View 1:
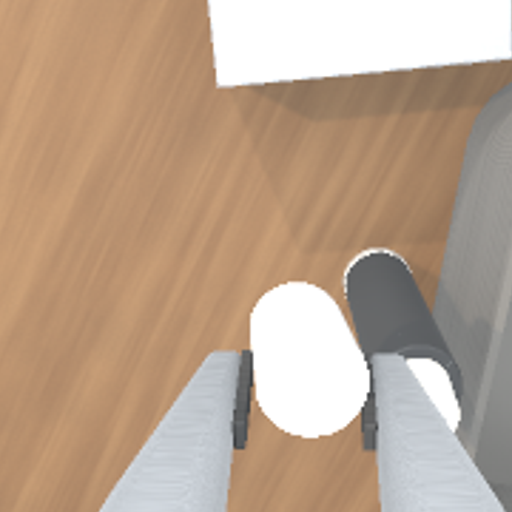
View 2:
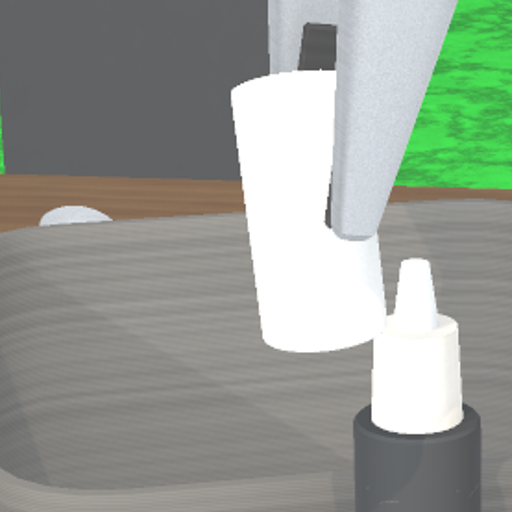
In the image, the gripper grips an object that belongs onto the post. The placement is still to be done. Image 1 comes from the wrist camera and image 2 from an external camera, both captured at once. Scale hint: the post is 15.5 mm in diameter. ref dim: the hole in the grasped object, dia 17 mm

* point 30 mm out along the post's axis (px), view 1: [462, 504]
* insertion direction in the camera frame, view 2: [-0.01, 0.93, 0.37]
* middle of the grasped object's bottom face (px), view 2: [325, 331]
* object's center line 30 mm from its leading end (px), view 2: [301, 140]
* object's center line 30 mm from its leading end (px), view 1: [308, 369]
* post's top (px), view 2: [415, 263]
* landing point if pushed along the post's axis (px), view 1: [296, 326]
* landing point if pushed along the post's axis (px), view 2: [325, 338]
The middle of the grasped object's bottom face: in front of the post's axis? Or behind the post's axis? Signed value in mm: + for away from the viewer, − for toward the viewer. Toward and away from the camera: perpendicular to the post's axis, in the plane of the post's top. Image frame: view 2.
-36.2
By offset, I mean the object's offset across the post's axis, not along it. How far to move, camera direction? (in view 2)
36.2 mm away from the camera.
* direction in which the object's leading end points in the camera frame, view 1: [-0.06, -0.25, 0.97]
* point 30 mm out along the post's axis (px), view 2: [413, 85]
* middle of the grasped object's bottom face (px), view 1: [296, 328]
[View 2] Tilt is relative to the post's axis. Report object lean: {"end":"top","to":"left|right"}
{"end":"top","to":"left"}
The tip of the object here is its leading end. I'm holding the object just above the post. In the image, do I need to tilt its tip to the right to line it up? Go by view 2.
No
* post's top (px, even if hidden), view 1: [436, 436]
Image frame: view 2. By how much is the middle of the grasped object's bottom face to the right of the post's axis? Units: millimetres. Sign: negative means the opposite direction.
-14.4
